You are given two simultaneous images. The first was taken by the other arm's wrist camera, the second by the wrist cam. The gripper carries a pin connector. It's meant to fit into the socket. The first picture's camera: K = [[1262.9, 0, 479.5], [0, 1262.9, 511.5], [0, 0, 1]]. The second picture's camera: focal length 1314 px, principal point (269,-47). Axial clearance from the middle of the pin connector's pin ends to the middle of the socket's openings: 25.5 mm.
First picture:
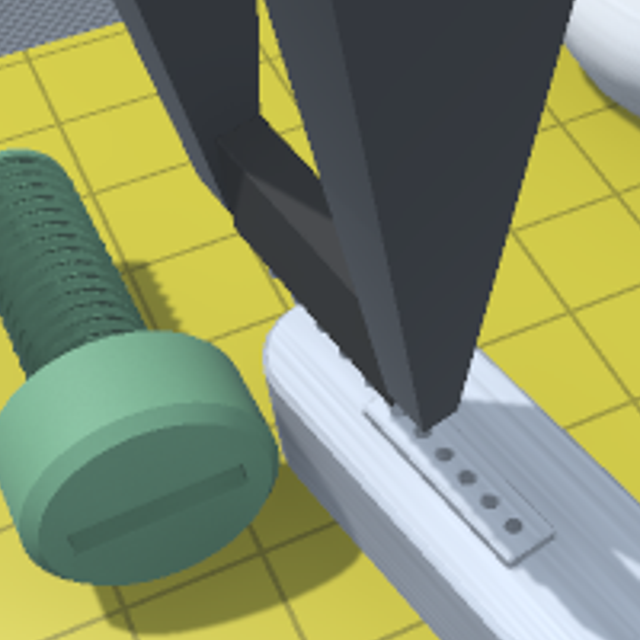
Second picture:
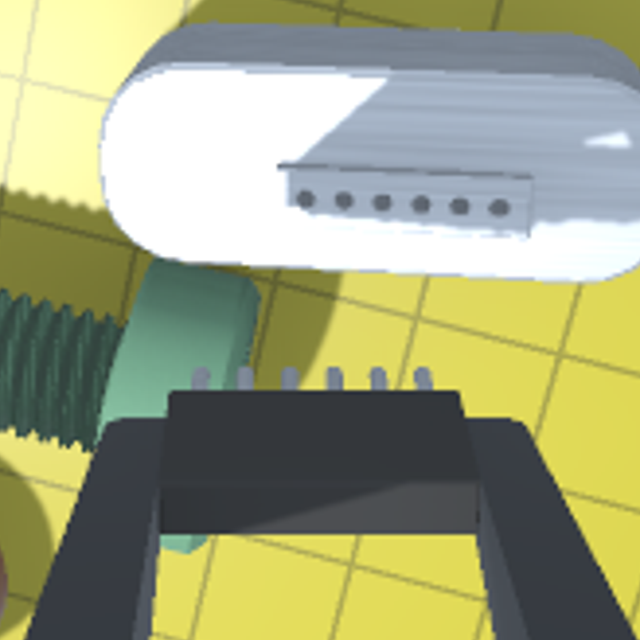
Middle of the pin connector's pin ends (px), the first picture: (336,339)
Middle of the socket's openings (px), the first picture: (455,464)
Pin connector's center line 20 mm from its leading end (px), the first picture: (322,236)
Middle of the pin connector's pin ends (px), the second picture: (311,374)
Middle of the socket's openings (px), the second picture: (401,204)
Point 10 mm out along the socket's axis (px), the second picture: (400,236)
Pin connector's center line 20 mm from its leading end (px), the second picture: (317,486)
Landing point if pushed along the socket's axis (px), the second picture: (327,276)
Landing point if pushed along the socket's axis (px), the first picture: (353,459)
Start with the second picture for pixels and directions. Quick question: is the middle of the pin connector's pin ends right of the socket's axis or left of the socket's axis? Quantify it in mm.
Left, 8.8 mm
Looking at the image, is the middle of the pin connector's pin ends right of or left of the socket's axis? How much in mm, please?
Left, 8.8 mm
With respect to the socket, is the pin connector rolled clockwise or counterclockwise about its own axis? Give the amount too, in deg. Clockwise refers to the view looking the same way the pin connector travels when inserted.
0.0°
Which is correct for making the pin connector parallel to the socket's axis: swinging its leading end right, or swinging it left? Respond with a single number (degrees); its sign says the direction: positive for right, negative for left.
6.8
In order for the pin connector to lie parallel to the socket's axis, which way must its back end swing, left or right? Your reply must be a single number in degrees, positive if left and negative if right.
6.8
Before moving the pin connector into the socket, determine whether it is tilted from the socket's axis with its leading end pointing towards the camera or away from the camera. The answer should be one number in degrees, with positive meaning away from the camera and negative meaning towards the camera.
-2.5
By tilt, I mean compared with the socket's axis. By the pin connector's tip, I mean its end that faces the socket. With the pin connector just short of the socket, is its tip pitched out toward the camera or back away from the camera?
Out toward the camera
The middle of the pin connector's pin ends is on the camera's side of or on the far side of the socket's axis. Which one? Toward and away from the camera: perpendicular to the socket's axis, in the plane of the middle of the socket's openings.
Far side
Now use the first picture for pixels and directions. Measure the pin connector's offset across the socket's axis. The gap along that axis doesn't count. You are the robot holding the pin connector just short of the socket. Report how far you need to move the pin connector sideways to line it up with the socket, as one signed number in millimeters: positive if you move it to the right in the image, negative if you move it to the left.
+14.2 mm
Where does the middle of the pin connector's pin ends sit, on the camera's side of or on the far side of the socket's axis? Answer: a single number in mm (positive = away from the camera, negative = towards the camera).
2.4
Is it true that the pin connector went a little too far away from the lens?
Yes
